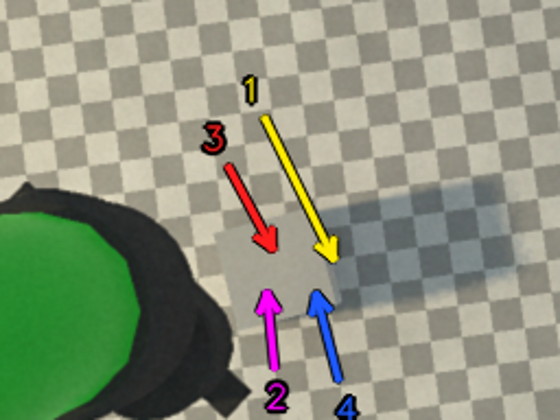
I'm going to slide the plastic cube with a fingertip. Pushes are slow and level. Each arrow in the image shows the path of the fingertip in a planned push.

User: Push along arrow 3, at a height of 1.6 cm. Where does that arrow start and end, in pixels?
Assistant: From [228, 166] to [272, 248]

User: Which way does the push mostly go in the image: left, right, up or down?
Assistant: down

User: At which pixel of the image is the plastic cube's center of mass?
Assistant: [279, 268]

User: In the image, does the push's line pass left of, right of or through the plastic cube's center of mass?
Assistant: Through it

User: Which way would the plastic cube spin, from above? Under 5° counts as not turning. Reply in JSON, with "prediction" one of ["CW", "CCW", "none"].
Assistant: {"prediction": "none"}
